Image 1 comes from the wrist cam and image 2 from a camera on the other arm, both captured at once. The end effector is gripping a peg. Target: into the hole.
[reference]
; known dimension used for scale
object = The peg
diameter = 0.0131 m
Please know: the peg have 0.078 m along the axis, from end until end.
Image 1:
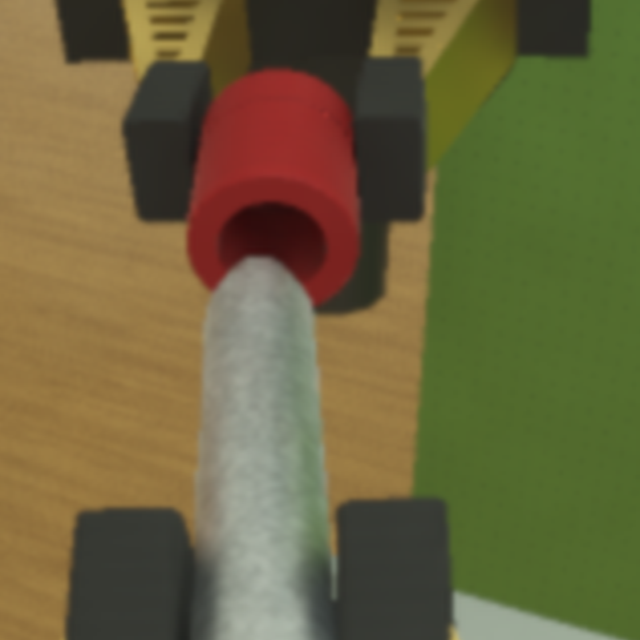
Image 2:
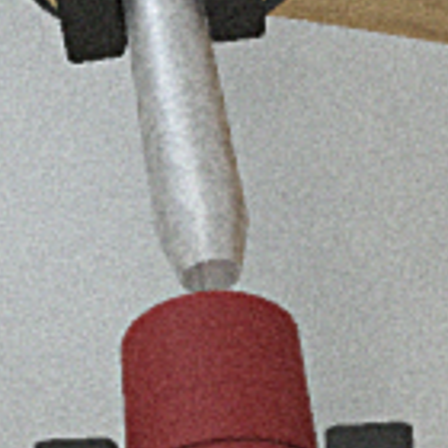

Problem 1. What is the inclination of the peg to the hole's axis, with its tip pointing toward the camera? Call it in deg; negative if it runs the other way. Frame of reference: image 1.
-7
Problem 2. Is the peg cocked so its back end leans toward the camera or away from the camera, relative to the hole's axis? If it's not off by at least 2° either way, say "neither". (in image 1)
Toward
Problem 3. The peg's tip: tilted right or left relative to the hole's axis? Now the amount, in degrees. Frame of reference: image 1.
2° left
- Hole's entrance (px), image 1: x=271, y=247
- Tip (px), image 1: x=259, y=285
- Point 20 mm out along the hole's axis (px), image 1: x=266, y=341
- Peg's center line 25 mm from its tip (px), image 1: x=260, y=395
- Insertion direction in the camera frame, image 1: [-0.01, -0.64, 0.77]
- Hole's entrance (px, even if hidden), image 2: x=209, y=343
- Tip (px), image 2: x=211, y=276
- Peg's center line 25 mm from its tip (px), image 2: x=185, y=133
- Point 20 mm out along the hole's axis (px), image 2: x=197, y=226
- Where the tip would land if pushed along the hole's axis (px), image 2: x=217, y=337
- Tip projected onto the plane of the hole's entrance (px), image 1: x=262, y=241
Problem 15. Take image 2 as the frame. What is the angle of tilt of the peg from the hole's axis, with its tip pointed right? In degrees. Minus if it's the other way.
4
